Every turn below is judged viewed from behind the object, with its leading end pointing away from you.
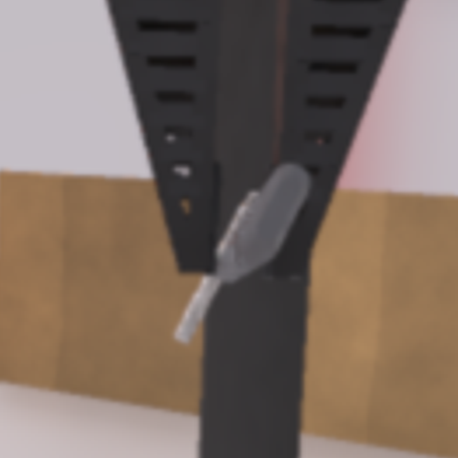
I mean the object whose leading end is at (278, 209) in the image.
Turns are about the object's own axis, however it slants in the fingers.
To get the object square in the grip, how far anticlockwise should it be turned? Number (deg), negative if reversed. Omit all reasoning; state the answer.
-24.8
